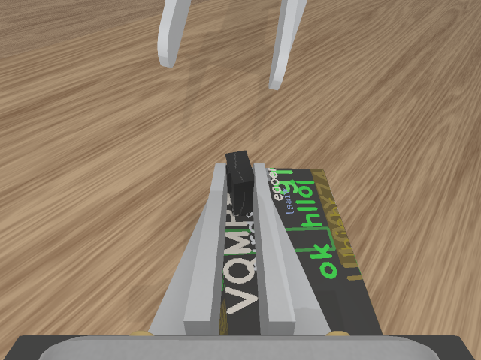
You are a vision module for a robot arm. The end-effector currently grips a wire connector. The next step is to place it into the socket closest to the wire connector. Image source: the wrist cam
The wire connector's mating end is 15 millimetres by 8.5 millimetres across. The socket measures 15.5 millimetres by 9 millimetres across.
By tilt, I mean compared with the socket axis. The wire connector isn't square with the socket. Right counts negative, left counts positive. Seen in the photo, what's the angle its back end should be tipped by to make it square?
-10°
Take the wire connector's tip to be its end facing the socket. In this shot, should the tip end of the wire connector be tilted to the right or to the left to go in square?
It should be tilted to the left.
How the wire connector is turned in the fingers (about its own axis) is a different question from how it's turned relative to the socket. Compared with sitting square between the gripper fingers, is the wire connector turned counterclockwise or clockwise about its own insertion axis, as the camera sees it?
Counterclockwise
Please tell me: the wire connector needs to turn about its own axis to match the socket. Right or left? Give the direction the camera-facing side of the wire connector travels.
Left
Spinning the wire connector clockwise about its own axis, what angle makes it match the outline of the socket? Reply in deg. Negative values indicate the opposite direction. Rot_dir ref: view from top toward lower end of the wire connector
7
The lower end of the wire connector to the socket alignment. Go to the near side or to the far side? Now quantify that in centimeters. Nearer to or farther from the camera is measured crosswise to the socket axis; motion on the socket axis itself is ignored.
0.00 cm
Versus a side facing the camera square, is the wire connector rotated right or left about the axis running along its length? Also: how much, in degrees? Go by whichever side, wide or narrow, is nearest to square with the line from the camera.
Right, 13°
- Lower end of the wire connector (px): [240, 201]
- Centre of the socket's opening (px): [239, 202]
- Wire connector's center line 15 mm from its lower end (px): [240, 183]
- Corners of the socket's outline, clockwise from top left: [229, 189], [246, 189], [250, 215], [232, 216]
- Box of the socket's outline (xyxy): [229, 189, 250, 216]
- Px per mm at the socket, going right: 2.0
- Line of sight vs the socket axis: 33°
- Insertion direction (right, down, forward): [-0.18, 0.58, 0.79]
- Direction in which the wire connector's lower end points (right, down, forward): [0.00, 0.59, 0.80]
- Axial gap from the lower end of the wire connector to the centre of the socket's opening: 0.11 cm
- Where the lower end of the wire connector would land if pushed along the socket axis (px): [239, 202]
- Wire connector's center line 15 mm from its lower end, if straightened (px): [245, 183]
